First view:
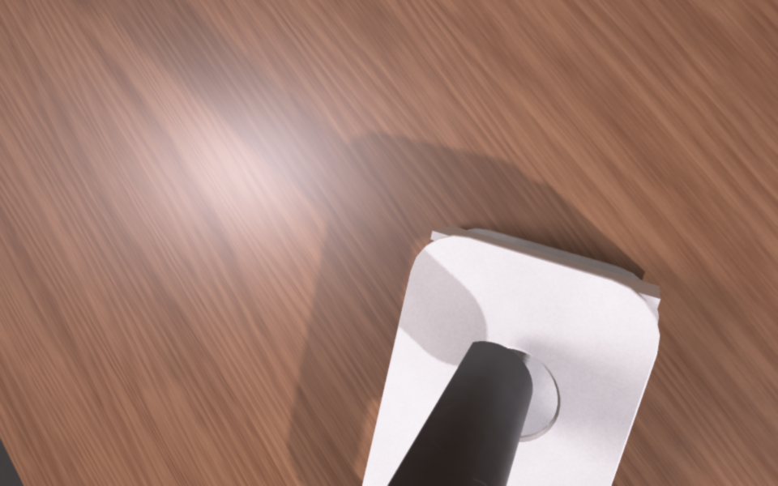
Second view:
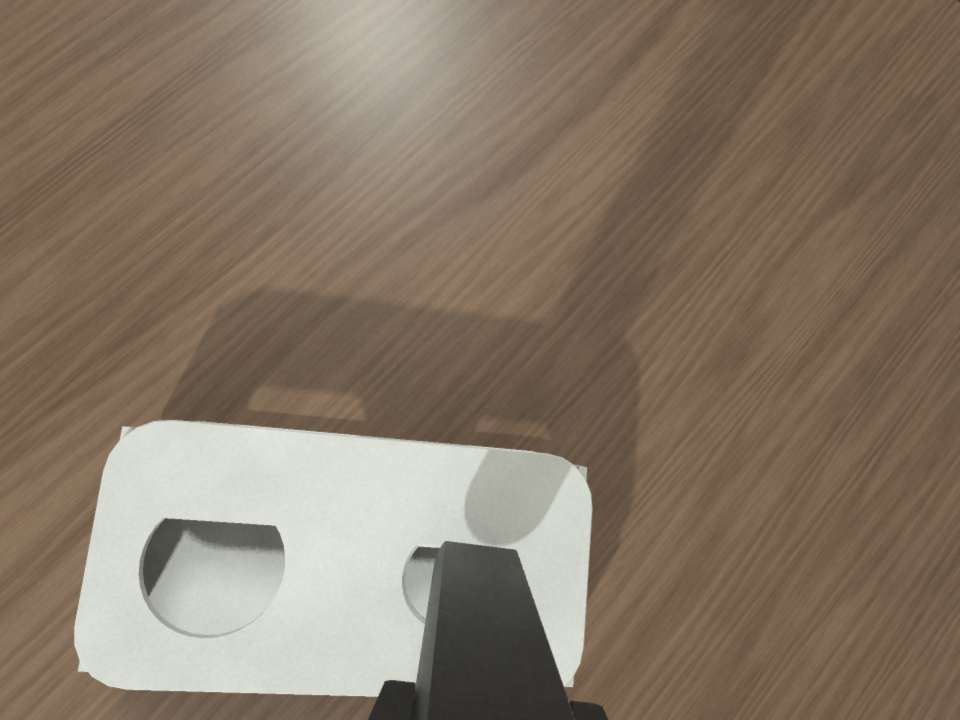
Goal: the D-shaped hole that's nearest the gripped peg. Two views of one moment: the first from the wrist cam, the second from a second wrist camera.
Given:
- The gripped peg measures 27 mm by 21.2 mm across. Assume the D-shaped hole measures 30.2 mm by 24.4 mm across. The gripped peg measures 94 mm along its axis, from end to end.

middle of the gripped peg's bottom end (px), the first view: (487, 382)
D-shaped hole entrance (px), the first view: (508, 394)
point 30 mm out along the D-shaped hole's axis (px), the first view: (482, 435)
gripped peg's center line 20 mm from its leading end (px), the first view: (472, 416)
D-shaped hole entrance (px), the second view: (452, 579)
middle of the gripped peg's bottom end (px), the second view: (477, 570)
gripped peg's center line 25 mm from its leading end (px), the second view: (480, 601)
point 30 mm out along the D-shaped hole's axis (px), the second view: (462, 607)
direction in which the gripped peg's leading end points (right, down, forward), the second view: [-0.04, 0.05, 1.00]
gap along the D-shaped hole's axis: 10.9 mm
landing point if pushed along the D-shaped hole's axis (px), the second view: (472, 562)
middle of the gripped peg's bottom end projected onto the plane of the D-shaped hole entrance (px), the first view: (497, 370)
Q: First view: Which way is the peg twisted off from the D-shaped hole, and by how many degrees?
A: Clockwise, 2°
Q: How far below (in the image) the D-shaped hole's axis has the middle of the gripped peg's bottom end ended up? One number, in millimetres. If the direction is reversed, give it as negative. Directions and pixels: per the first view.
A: -7.4
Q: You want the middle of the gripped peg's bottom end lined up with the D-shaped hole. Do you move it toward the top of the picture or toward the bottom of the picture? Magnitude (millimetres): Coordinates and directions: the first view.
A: down, 7.4 mm
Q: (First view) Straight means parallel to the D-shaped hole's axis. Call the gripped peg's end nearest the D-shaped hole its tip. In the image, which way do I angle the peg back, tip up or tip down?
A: Tip down
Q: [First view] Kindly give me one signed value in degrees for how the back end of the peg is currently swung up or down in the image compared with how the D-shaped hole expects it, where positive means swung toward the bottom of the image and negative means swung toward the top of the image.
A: +7°
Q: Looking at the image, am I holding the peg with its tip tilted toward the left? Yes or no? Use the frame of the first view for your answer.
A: Yes
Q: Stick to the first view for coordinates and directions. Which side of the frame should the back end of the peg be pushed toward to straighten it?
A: Left
